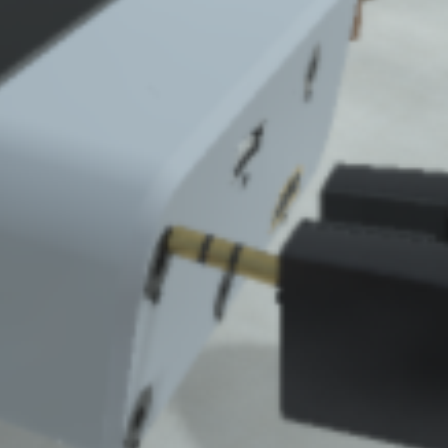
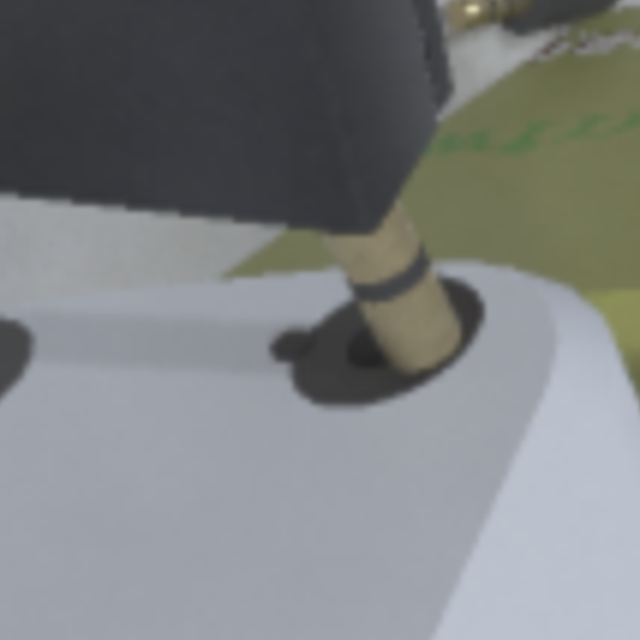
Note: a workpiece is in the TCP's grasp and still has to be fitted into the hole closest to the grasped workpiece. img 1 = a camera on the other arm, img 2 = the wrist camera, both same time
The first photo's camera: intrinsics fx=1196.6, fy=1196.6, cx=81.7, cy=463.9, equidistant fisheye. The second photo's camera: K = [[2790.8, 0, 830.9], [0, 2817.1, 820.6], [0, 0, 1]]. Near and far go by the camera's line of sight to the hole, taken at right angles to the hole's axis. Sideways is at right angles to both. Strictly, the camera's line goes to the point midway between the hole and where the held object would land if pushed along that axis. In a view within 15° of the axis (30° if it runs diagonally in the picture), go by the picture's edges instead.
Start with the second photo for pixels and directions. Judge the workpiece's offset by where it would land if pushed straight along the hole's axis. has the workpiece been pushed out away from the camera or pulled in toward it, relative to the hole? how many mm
pulled in toward the camera, 3 mm
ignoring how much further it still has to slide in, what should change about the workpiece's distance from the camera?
make it farther
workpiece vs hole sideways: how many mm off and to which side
1 mm, right
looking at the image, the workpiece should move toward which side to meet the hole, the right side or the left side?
the left side
